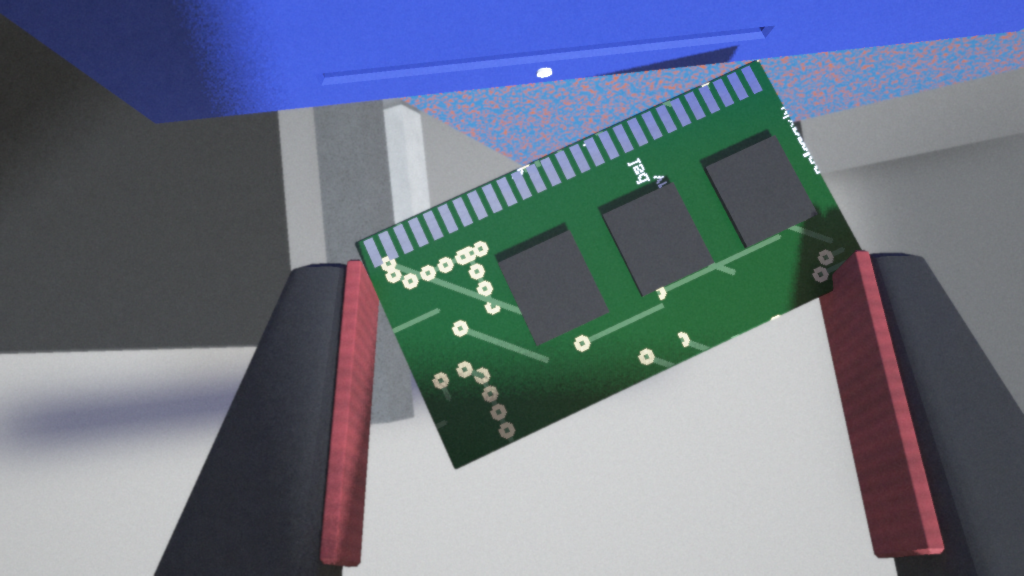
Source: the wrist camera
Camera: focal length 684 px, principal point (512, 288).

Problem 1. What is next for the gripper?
Tilt the gripped circuit board's rear end 18.2° left, pivoting on its leading end. Shift the gripped circuit board 1.3 mm toward the camera. Then slide it straight in.
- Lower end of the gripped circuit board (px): (558, 151)
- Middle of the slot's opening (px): (546, 55)
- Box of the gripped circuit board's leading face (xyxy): [359, 60, 752, 242]
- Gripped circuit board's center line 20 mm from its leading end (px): (628, 294)
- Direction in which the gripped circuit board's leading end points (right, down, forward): [-0.42, -0.90, 0.12]
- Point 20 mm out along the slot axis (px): (566, 210)
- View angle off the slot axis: 65.1°
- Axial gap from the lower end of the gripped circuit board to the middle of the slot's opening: 12.1 mm
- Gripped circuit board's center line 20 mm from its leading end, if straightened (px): (578, 308)
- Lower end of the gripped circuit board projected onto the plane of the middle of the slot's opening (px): (546, 60)
